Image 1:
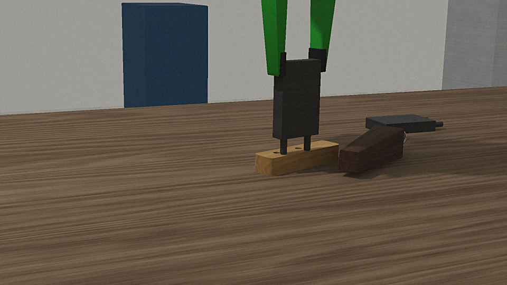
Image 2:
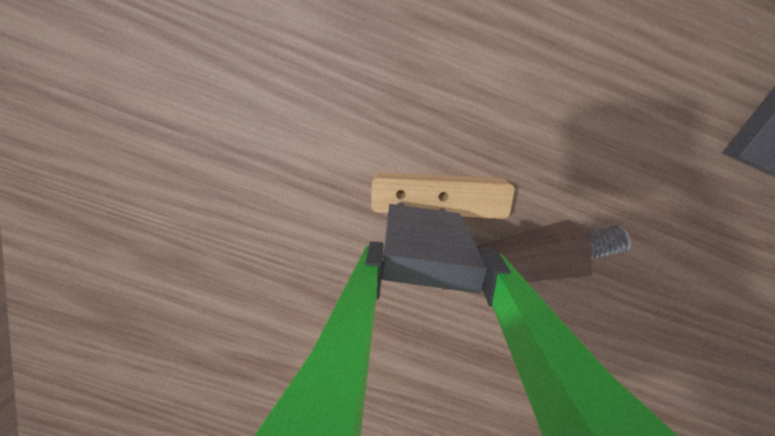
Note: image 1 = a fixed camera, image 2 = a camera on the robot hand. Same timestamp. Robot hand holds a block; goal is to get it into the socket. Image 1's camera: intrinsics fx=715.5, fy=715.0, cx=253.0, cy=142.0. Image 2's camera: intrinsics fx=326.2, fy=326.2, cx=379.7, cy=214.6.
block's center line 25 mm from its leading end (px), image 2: (424, 226)

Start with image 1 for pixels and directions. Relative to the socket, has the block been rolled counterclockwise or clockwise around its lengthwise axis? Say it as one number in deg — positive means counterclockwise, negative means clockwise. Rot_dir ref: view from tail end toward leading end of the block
-5
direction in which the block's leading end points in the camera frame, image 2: [0.05, -0.36, 0.93]
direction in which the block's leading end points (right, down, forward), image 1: [-0.02, 0.98, 0.21]
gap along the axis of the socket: 0.2 mm

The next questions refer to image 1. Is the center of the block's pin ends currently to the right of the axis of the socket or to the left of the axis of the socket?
right
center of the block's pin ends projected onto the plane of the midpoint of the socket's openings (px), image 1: (295, 152)

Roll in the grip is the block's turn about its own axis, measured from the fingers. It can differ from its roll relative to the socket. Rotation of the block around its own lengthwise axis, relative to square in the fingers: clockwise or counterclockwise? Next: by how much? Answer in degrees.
5 degrees clockwise
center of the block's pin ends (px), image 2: (421, 209)
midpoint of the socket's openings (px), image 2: (421, 195)
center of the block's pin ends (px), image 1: (295, 152)

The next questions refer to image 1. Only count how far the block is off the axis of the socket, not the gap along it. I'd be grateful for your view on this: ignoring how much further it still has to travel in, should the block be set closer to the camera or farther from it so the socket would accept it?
farther

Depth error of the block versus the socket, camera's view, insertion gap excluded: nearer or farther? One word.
nearer
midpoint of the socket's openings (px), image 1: (287, 150)
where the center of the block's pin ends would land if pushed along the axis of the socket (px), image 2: (421, 209)
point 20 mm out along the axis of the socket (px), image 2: (424, 207)
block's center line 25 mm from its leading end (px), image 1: (296, 120)
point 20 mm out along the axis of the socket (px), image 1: (288, 125)
